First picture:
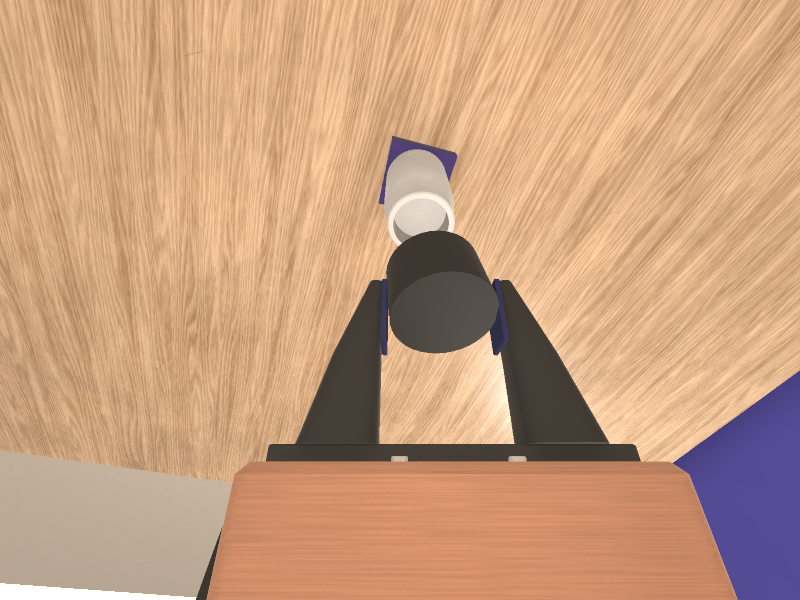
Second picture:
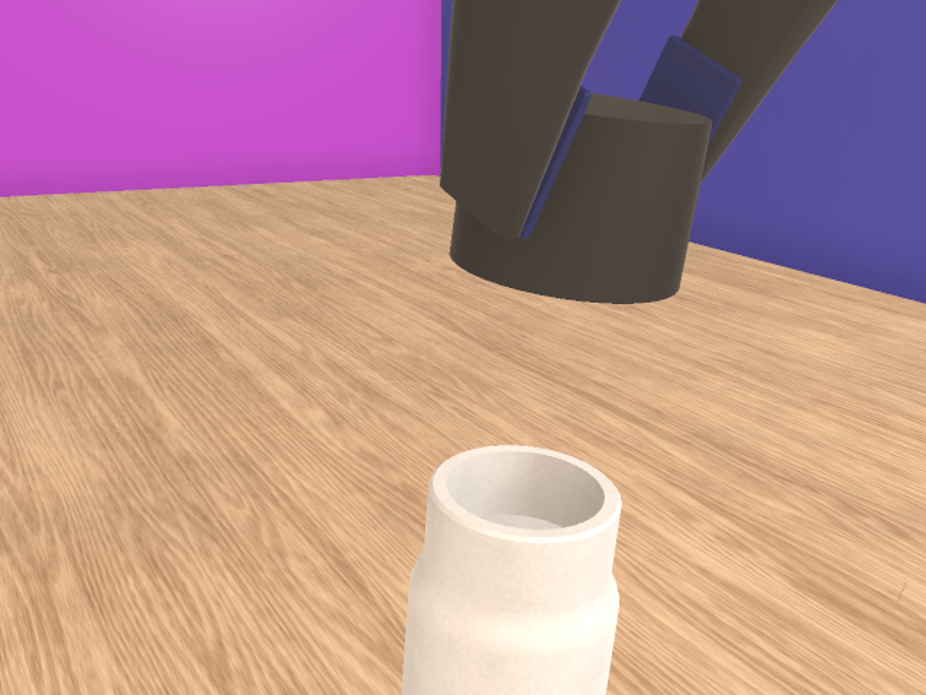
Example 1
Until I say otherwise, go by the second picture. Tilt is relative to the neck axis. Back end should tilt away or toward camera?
toward
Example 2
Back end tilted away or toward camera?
away
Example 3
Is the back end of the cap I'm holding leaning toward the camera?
No.
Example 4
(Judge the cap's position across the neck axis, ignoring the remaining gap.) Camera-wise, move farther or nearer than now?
Nearer
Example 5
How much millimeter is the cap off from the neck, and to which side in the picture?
2.6 mm to the right
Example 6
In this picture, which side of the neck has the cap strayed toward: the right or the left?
It has strayed toward the right.
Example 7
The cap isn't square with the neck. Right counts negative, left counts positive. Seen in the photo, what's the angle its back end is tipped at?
-3°
